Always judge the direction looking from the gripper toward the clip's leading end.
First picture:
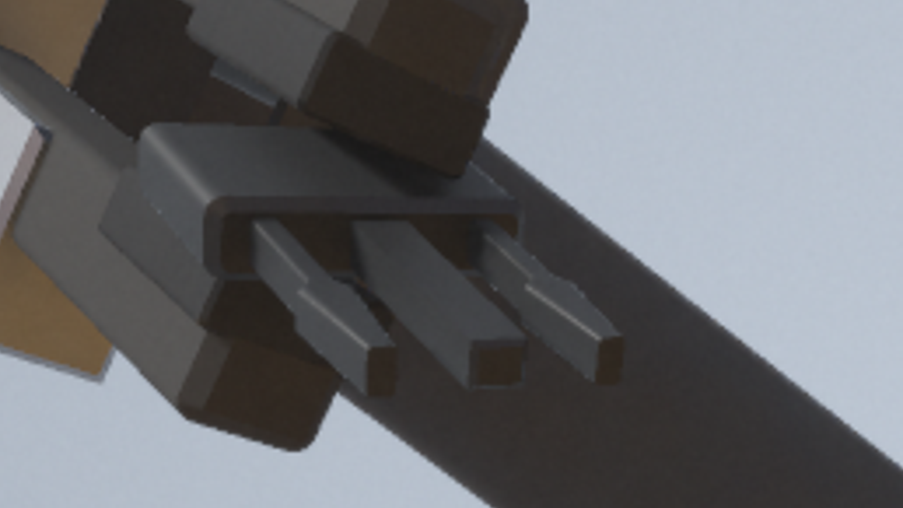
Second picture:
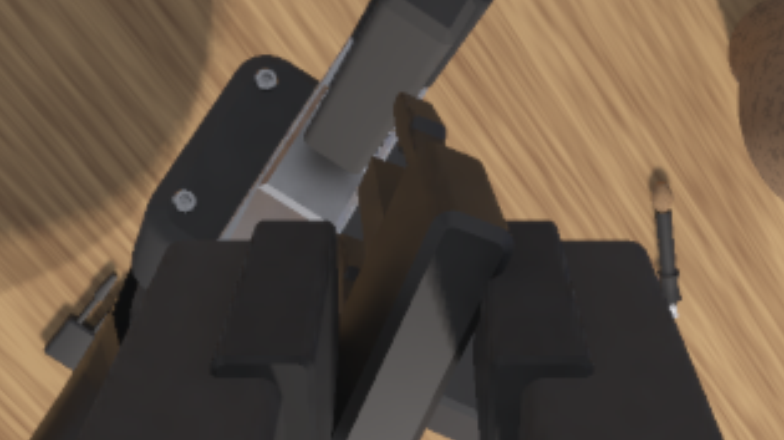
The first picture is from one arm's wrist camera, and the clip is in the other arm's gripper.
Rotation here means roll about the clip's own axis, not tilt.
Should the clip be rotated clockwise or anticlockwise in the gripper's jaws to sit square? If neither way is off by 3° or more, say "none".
anticlockwise
